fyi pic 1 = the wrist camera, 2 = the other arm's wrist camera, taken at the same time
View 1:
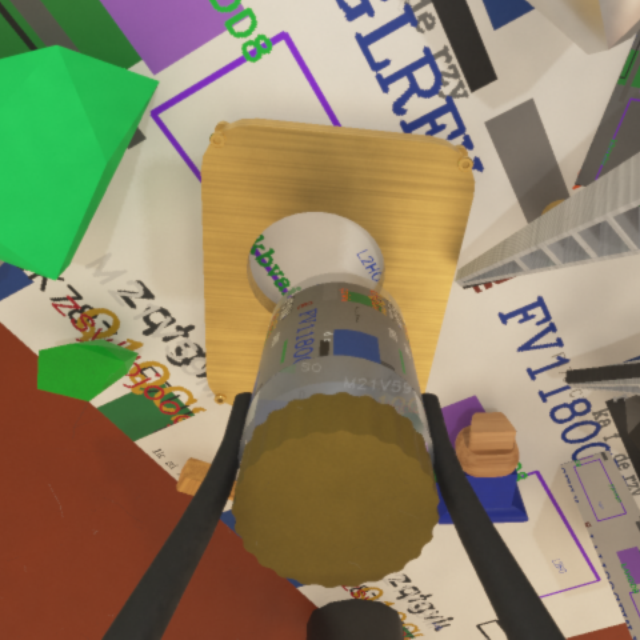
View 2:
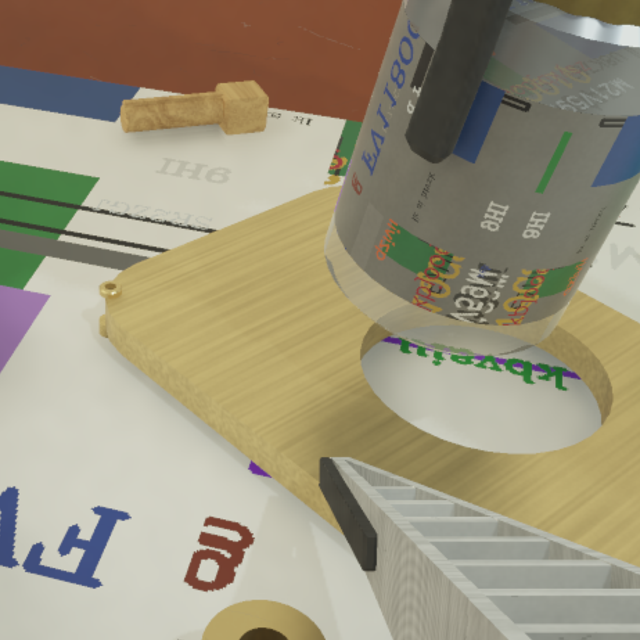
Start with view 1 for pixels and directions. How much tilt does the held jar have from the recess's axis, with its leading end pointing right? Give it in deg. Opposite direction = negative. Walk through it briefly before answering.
Leading end at x=337, y=331
50 mm back along its center line: x=336, y=436
If it were straight, that would be at x=337, y=460
The difference has a component of 2.1 px left
At about 4.04 px/mm, that's 2.1 / 4.04 = 0.5 mm
Its back end leans asin(0.5 / 50) = 1° that way, so its leading end points right
So: +1
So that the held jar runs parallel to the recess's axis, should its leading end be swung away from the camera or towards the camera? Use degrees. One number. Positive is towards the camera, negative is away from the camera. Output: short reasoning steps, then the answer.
If it were straight, the held jar would be seen about 40° from end-on
It's seen about 30° from end-on
Its back end leans 40 - 30 = 10° towards the camera, so its leading end points away from the camera
So: +10
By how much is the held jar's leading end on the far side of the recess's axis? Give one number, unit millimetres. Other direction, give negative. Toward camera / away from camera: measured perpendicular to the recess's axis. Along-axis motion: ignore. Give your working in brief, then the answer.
View 1: leading end at x=337, y=331, recess at x=316, y=273
View 2: leading end at x=439, y=278, recess at x=484, y=369
Let g be the gap along the axis, d the offset away from view 1's camera, and s the offset to the right in view 1
s ≈ 7.9 mm
In view 1 it looks 18.8 mm out along the axis: 0.55 g + 0.83 d - 0.03 s = 18.8
In view 2 it looks 14.0 mm out along the axis: 0.81 g + 0.24 d - 0.53 s = 14.0
Solving: g = 19.5 mm, d = 10.0 mm
So: +10.0
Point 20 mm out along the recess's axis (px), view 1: x=314, y=307
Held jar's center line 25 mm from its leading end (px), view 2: x=489, y=165
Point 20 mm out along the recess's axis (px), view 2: x=509, y=283
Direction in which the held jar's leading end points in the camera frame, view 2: [-0.16, 0.67, 0.72]
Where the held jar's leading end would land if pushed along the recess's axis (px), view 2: x=419, y=361
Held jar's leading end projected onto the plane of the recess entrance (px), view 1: x=337, y=297
